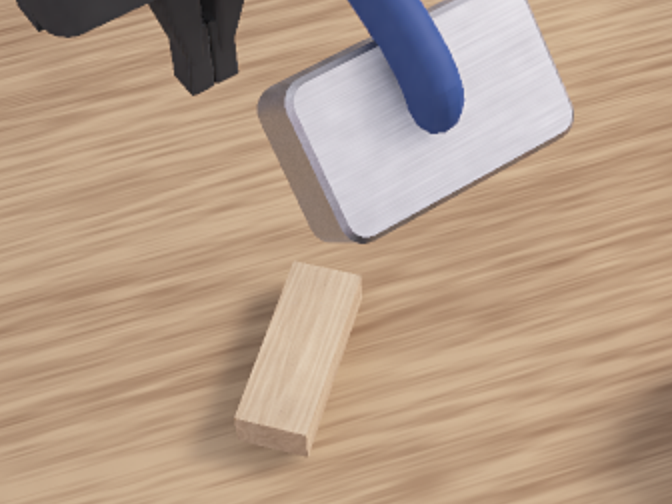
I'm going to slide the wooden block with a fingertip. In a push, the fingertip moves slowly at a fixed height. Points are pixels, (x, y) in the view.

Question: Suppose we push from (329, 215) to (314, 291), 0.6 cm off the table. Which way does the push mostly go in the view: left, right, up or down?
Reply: down

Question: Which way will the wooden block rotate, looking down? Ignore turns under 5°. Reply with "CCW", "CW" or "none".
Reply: none
